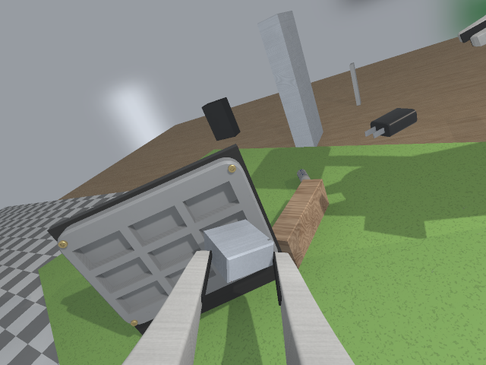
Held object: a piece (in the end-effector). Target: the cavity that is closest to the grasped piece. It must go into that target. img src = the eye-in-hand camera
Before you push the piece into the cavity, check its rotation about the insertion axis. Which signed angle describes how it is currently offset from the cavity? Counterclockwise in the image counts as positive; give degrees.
-23°
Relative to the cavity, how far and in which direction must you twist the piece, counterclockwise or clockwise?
Twist it 23° counterclockwise.
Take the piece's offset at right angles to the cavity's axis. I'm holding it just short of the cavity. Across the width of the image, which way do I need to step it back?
To the right.
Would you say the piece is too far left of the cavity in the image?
Yes
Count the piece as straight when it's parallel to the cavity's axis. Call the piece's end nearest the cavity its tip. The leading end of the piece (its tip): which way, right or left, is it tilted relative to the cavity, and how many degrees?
Left, 20°
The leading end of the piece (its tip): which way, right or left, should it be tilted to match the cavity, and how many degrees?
Right, 20°
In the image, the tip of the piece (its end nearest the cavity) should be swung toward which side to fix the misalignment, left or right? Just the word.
right
